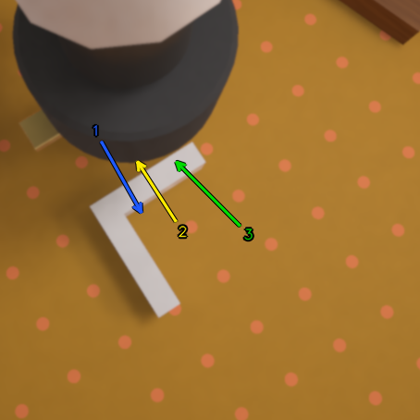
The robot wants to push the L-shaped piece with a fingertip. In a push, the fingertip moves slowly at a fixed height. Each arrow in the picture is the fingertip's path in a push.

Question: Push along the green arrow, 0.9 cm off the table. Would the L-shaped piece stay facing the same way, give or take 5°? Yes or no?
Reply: No
